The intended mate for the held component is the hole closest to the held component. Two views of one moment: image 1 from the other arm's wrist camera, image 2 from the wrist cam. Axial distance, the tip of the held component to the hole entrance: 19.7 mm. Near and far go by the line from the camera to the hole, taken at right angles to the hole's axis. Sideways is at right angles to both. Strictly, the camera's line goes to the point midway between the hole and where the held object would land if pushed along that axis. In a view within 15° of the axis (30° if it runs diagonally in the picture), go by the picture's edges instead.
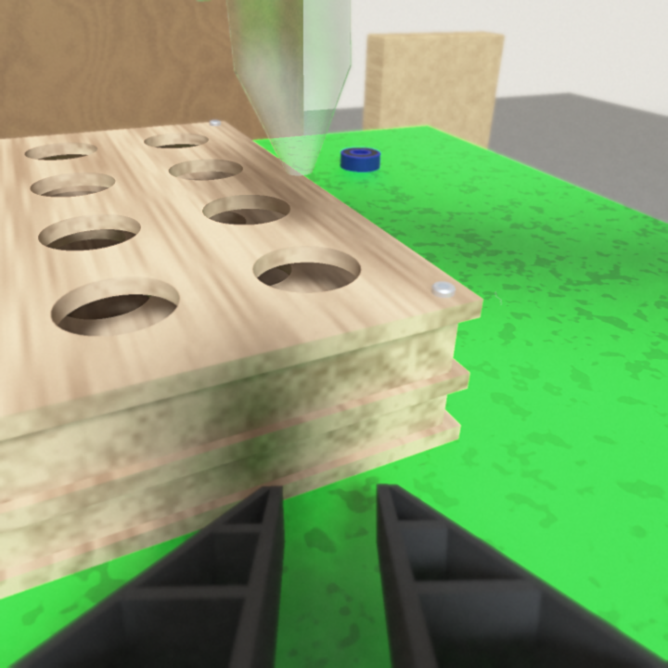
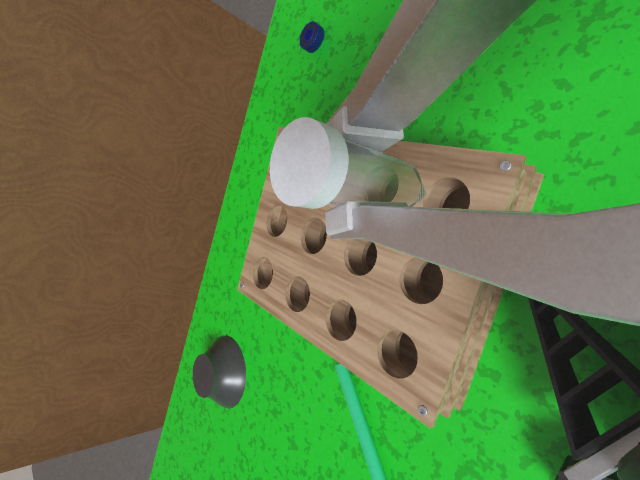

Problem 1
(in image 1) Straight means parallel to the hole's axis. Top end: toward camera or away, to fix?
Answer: away
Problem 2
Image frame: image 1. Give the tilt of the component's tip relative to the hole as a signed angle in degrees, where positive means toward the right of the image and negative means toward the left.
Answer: +2.8°
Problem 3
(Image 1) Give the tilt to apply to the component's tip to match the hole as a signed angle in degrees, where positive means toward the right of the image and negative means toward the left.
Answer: -2.8°
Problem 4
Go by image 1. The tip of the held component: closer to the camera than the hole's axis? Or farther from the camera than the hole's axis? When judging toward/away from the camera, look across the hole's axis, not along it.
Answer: Farther
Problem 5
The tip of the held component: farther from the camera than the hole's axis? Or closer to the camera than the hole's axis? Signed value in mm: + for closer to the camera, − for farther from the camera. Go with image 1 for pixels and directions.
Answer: -2
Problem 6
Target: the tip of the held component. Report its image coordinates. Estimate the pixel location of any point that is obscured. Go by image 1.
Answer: (299, 171)
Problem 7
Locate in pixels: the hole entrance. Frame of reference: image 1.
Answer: (307, 267)
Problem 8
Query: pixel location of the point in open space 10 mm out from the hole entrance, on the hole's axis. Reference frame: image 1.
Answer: (306, 222)
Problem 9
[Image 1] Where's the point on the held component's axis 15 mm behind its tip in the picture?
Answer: (294, 89)
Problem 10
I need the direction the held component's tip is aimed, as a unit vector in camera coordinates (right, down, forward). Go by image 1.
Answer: [0.03, 0.82, 0.57]
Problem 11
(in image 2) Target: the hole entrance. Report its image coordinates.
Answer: (445, 201)
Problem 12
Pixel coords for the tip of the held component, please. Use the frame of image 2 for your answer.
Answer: (419, 193)
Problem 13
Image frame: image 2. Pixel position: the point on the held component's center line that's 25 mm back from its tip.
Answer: (387, 185)
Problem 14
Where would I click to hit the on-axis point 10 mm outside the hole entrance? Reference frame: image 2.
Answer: (435, 197)
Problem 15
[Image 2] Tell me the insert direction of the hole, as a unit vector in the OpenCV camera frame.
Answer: [0.67, 0.10, 0.73]
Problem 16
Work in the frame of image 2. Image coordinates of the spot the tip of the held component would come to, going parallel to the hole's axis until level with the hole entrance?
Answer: (440, 201)
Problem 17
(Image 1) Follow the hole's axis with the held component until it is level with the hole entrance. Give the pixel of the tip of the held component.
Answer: (300, 263)
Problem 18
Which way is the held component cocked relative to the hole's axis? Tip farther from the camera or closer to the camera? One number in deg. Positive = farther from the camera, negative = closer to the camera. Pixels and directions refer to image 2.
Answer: 1.7
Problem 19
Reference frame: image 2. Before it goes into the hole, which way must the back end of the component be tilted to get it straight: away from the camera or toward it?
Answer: The back end must be tilted 1.7° away from the camera.
